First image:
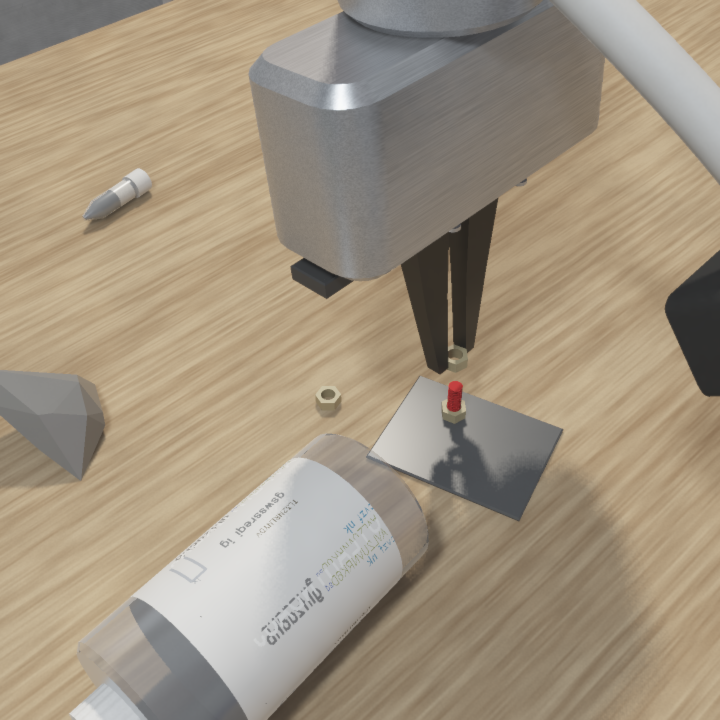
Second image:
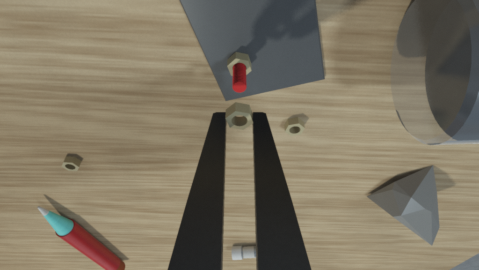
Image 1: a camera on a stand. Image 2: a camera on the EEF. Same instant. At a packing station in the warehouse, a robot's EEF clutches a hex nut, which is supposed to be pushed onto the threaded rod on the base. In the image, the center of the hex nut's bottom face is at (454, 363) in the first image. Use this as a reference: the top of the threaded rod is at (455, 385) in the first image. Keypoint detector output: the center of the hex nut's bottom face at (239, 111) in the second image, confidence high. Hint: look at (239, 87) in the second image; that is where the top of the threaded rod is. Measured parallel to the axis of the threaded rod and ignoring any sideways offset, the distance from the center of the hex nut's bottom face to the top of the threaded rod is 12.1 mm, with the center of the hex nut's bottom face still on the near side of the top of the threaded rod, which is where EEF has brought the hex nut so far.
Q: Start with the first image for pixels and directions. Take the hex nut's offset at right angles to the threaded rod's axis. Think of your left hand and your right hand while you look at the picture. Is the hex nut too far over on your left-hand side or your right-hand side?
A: It's too far over on the left-hand side.
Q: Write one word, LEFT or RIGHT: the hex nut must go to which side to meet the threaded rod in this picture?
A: RIGHT
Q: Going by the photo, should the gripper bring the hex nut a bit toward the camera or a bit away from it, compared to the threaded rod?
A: A bit toward the camera, 1 mm.
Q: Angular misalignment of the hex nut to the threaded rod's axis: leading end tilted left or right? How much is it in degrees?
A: 0°
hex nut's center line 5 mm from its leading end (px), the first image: (455, 354)
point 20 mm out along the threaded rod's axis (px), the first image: (458, 351)
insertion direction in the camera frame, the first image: [0.02, 0.69, 0.72]
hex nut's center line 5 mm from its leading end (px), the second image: (239, 120)
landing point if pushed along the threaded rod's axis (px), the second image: (239, 90)
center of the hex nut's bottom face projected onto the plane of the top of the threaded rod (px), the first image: (452, 383)
